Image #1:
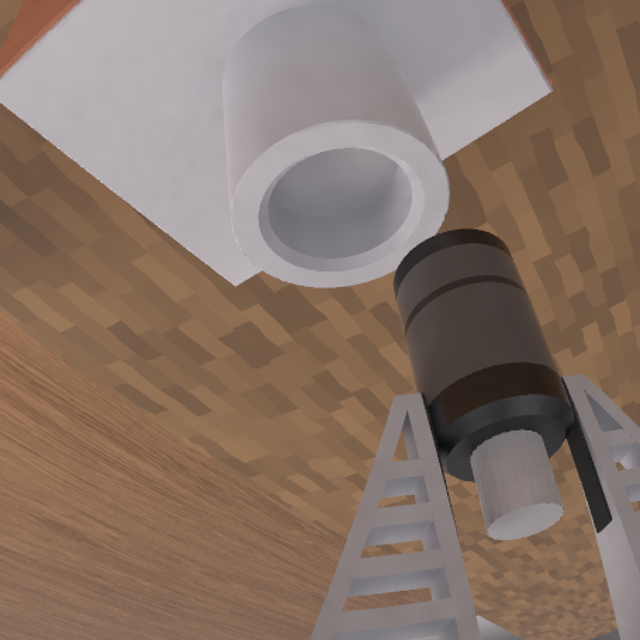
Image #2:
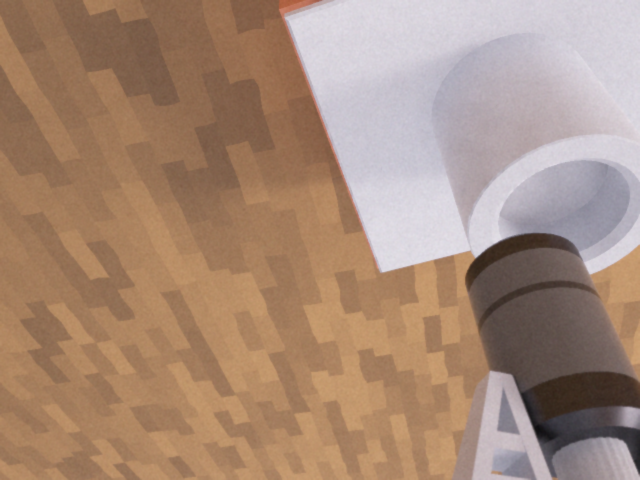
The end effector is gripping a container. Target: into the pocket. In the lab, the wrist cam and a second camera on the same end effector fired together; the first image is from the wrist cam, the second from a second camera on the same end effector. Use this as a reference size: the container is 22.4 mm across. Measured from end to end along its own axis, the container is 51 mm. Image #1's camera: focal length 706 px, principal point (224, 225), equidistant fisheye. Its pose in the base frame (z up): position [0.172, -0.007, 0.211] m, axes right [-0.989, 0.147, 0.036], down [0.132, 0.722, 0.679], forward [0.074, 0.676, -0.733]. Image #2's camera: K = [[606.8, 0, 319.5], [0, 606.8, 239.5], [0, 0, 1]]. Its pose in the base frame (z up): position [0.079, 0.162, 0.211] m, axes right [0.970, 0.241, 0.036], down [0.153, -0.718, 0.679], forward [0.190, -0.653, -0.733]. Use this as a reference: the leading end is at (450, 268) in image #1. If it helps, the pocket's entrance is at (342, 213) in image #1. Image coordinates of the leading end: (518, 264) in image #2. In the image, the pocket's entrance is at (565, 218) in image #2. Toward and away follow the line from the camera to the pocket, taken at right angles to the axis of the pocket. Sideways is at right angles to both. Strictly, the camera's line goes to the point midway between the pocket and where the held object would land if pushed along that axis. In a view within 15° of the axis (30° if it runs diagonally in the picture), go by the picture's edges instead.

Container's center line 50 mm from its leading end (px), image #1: (523, 515)
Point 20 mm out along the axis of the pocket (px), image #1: (359, 288)
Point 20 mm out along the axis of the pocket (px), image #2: (598, 282)
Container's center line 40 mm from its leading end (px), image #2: (590, 459)
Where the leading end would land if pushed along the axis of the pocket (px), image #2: (496, 206)
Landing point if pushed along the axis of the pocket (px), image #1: (427, 202)
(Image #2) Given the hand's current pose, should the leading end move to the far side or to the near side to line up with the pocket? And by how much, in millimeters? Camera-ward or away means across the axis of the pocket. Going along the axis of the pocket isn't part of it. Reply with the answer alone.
Far side, 12.1 mm
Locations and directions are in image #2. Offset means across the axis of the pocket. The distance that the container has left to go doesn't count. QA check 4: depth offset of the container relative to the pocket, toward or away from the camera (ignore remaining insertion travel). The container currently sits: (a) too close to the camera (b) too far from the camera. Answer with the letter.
a
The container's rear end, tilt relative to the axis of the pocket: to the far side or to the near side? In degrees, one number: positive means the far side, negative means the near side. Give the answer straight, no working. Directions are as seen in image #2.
3.4
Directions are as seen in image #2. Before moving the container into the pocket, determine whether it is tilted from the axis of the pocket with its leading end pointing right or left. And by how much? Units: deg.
Right, 1.0°
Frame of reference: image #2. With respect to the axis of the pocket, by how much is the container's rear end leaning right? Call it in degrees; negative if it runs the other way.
-1.0
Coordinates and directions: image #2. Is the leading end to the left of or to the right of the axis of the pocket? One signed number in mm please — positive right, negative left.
-12.5
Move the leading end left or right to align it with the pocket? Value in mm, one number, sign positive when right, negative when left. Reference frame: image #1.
-16.9
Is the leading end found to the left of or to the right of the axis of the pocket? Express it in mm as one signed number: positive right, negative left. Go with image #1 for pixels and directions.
16.9
